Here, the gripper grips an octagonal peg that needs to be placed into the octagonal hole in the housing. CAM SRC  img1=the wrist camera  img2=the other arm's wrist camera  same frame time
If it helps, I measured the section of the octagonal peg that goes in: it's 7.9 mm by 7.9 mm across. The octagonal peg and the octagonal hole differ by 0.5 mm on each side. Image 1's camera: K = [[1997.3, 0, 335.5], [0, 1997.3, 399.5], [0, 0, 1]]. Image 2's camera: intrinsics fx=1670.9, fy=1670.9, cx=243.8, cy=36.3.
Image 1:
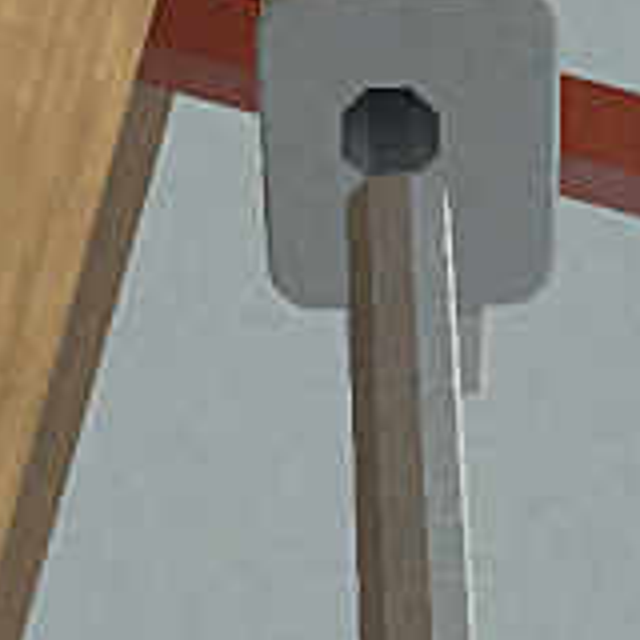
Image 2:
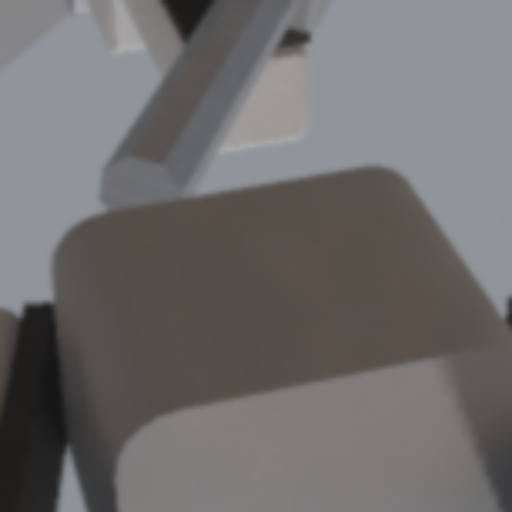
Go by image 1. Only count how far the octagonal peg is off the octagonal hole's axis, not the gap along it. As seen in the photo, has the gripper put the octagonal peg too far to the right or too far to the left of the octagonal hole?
It has put it too far to the right.
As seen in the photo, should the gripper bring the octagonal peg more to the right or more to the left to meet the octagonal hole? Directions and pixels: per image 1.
It should bring it more to the left.
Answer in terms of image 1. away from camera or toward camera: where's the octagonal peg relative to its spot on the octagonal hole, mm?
toward camera, 1.8 mm
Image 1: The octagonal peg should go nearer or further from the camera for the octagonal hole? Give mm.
Further, 1.8 mm.
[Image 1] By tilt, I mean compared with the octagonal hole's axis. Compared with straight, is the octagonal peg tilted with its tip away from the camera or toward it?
It's tilted with its tip toward the camera.
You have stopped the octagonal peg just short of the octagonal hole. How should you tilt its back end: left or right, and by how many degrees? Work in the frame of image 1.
Left, 2°
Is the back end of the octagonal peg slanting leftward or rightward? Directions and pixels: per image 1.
It slants rightward.
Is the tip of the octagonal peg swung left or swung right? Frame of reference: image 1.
It's swung left.
